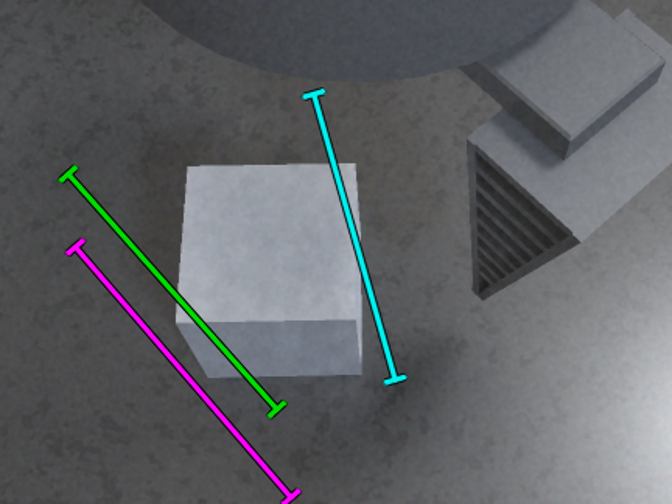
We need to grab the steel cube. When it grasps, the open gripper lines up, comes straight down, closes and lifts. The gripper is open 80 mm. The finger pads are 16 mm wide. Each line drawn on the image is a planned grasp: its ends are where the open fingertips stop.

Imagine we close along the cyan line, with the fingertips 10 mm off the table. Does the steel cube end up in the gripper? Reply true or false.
true
